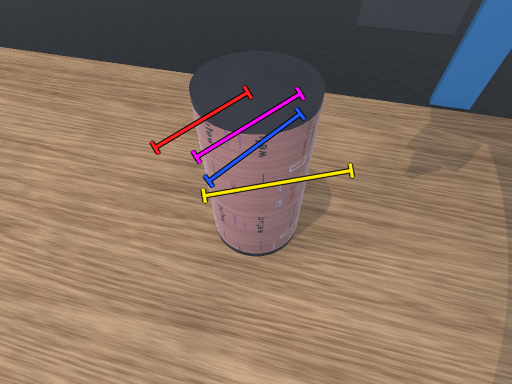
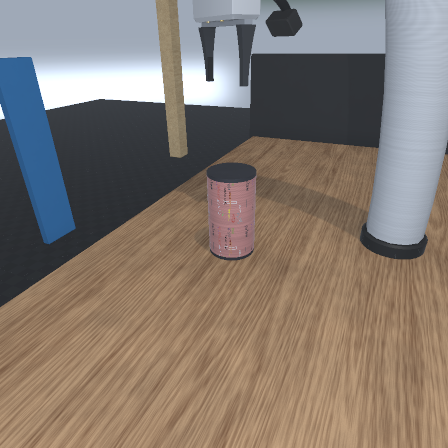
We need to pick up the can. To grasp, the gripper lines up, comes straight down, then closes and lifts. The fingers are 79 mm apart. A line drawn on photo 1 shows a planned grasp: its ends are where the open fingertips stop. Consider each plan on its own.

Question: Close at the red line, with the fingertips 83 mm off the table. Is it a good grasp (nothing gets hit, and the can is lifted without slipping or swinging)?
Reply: No

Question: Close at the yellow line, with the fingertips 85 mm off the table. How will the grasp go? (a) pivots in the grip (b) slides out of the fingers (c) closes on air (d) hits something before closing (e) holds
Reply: b
